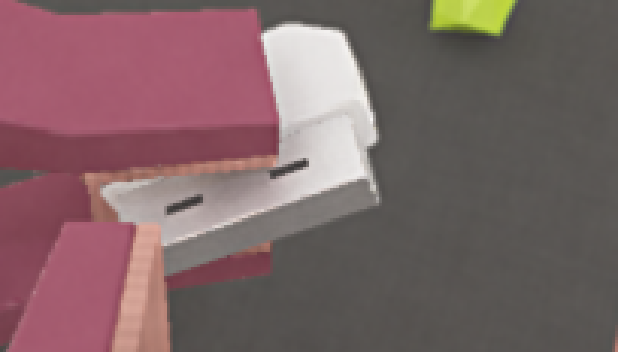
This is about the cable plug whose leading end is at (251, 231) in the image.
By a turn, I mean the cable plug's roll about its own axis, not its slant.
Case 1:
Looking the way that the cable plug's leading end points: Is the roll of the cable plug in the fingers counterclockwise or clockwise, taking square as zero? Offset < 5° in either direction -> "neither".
clockwise
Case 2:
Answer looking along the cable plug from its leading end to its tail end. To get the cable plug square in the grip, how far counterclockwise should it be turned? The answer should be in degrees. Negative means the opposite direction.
-22
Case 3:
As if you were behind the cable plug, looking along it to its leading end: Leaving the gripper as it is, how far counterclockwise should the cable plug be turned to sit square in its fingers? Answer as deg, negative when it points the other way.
22
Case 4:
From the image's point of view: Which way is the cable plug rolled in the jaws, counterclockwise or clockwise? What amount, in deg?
22° counterclockwise
